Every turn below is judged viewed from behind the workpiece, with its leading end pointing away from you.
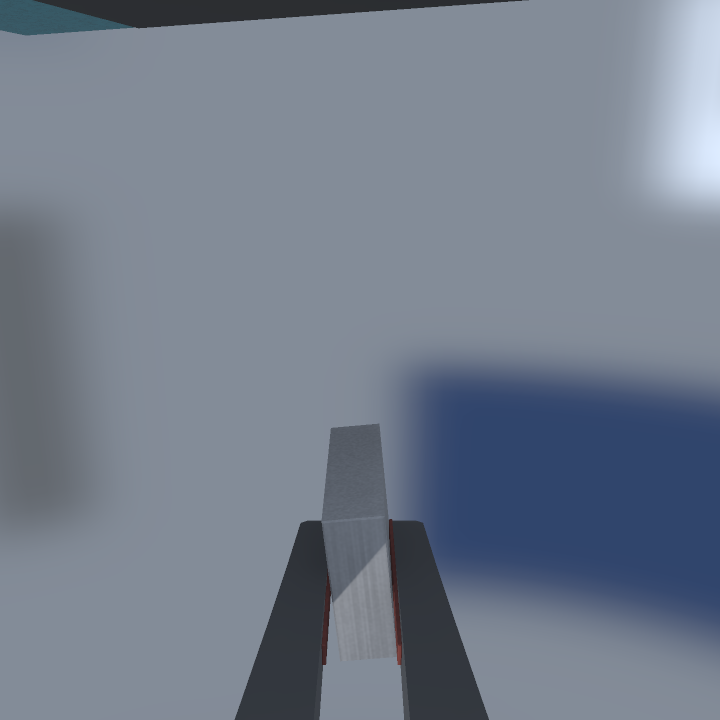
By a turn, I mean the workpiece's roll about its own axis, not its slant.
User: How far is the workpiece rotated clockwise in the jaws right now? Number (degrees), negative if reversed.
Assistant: -6
